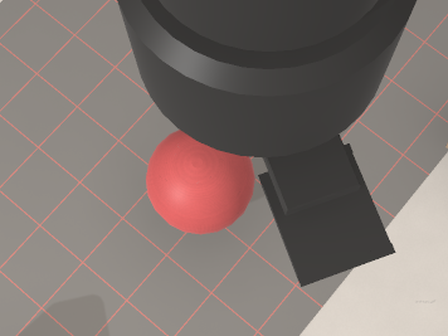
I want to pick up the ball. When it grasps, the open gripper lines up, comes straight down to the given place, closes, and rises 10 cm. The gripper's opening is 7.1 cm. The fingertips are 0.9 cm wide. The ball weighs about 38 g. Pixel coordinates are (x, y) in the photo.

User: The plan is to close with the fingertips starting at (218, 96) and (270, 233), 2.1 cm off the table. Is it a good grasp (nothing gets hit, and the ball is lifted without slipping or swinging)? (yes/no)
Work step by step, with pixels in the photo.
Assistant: Way in: clear.
The fingers overlap it by 2.1 cm from their tips.
They only catch its edge, so the first finger pushes it aside.
Answer: no
